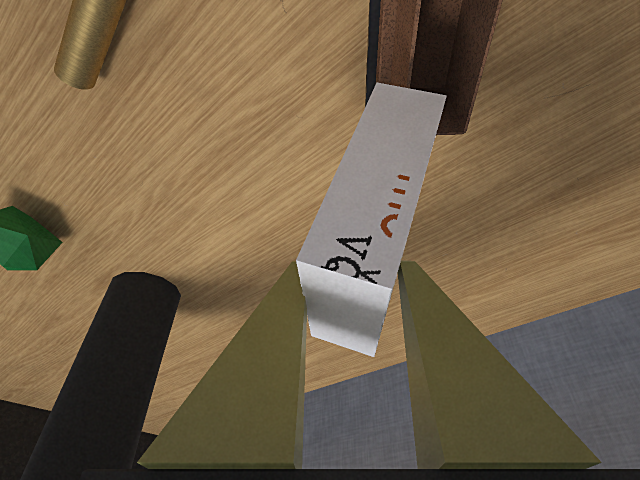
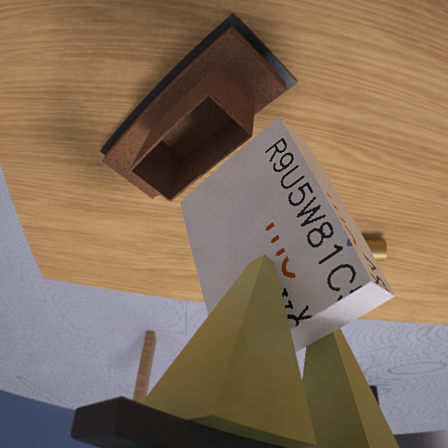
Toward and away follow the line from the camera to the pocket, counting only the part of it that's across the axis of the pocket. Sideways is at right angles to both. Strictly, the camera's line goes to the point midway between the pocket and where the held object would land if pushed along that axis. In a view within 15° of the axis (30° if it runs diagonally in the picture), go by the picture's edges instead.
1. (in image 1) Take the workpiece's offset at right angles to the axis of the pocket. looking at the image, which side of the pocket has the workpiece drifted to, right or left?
left
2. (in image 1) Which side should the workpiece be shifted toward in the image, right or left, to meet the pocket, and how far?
Right, 24.7 mm
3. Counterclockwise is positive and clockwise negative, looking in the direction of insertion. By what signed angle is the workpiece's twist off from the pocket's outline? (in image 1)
-2°
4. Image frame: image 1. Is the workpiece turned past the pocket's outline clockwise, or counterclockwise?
clockwise
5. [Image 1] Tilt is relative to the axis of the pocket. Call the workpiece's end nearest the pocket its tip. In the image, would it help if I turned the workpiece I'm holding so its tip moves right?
No
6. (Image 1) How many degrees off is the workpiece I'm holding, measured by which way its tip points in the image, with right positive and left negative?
21°
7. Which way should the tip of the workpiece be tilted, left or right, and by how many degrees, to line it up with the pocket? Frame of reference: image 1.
Left, 21 degrees
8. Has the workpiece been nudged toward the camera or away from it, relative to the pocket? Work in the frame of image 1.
Away from it
